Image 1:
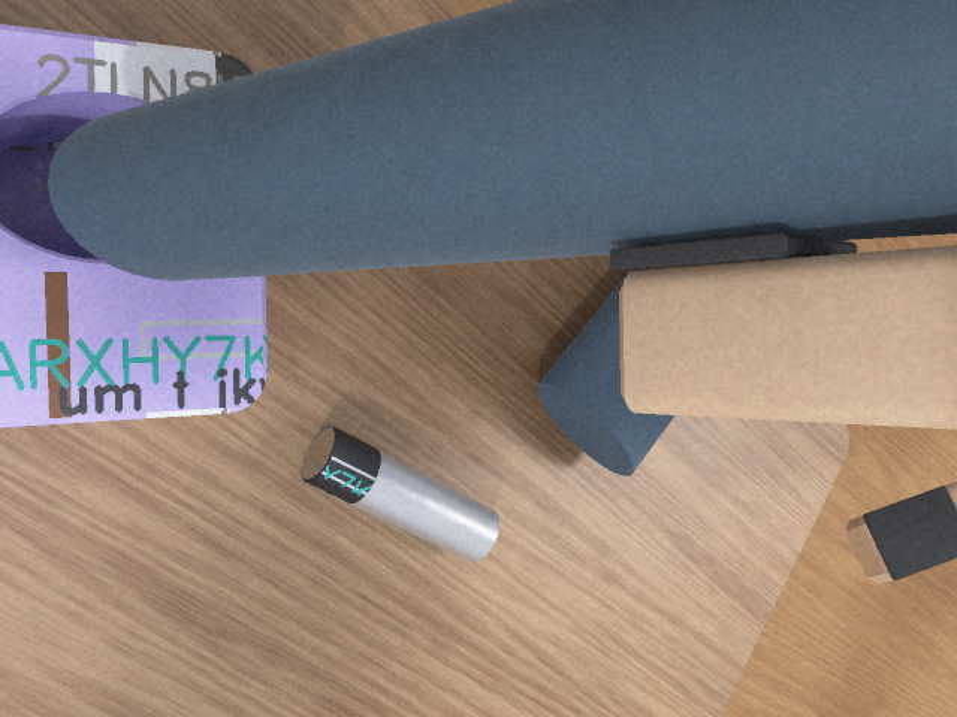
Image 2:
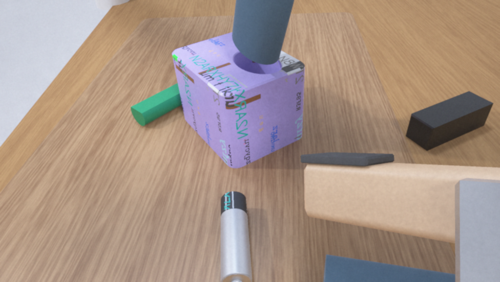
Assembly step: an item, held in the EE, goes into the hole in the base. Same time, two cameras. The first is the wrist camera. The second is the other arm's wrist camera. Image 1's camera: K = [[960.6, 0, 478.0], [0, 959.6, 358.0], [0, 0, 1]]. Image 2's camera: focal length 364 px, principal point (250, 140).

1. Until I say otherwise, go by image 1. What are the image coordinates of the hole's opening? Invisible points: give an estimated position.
(108, 176)

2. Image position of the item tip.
(171, 196)

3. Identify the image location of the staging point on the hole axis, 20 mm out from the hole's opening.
(134, 157)

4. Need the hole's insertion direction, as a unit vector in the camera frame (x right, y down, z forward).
[-0.51, -0.04, 0.86]

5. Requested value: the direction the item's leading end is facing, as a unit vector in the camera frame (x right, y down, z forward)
[-0.77, -0.02, 0.64]

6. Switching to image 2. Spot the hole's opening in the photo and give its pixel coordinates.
(257, 60)

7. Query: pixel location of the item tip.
(255, 44)

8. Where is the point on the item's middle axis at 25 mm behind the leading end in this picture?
(262, 7)

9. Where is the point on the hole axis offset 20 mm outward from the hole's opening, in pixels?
(255, 30)

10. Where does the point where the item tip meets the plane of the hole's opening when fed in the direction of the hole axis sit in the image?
(256, 66)

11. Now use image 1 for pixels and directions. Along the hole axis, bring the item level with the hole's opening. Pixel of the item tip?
(149, 206)

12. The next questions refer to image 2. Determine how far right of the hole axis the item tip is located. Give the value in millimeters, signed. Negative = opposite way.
-0.4

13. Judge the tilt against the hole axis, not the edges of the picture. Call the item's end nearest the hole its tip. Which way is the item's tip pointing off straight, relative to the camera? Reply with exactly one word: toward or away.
away

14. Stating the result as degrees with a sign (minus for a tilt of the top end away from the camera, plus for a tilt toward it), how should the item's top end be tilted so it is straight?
-16°

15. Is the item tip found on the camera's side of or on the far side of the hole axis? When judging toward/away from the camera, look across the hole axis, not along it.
Camera's side

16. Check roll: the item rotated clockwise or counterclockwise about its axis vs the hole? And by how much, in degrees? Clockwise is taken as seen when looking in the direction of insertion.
Clockwise, 1 deg
